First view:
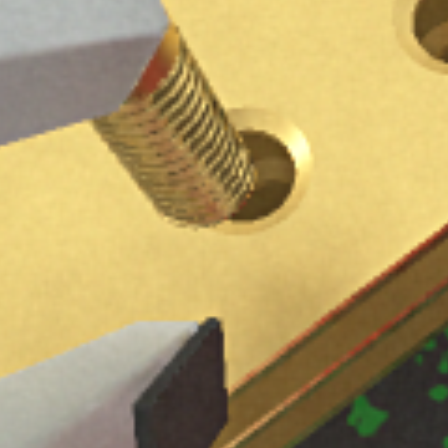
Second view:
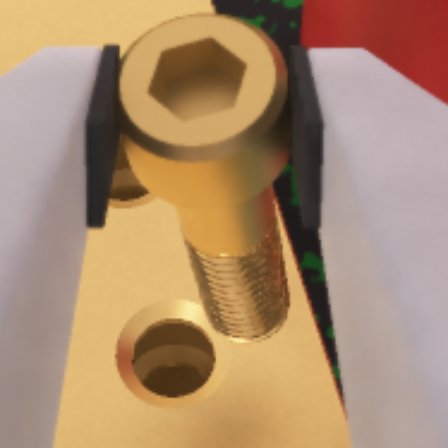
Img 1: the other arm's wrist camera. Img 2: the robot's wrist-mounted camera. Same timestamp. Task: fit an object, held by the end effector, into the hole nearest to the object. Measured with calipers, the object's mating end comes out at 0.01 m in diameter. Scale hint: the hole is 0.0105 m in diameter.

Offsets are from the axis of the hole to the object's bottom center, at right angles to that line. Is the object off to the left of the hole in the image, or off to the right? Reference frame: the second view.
It's off to the right.
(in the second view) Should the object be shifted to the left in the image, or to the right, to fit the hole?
It should be shifted to the left.
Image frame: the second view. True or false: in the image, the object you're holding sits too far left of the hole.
False
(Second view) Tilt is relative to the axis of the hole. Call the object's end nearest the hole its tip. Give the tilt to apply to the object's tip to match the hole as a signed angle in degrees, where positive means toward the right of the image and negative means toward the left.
-7°
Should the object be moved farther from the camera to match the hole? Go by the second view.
Yes
